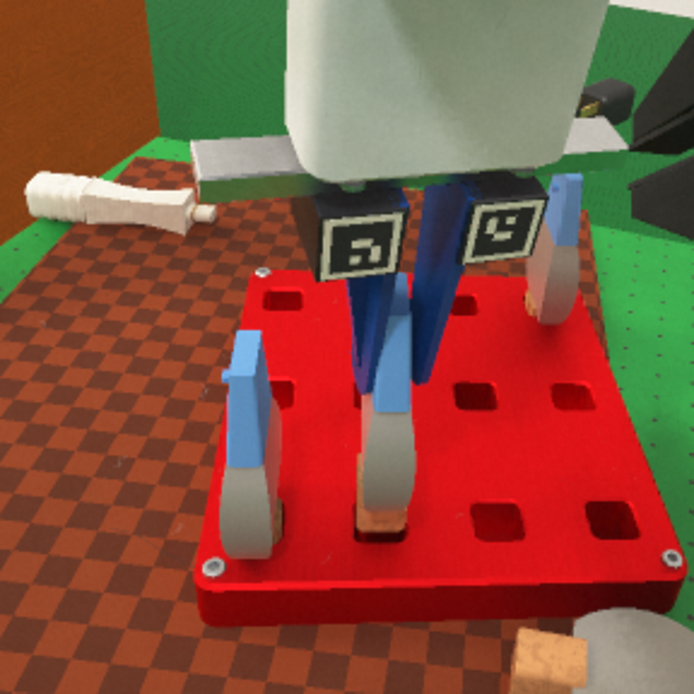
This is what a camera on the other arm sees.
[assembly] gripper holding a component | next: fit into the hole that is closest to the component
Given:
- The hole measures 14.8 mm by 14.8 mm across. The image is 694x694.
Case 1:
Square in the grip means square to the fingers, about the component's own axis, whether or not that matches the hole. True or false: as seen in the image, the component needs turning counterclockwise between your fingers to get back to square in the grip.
True
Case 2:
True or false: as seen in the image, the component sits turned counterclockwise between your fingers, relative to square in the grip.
False
